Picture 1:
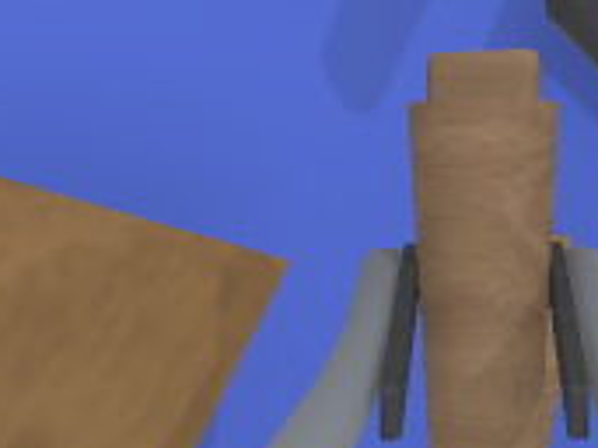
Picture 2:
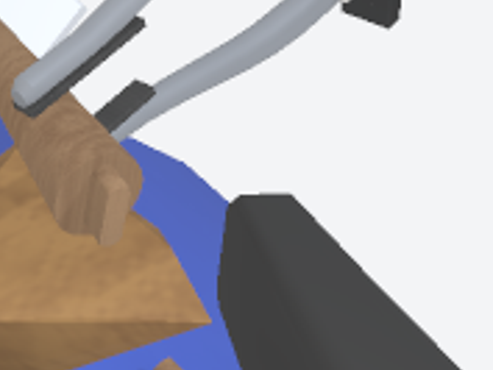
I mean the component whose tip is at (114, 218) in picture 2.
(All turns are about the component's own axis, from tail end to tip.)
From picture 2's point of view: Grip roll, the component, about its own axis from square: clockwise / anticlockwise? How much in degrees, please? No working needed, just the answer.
18.2 degrees clockwise
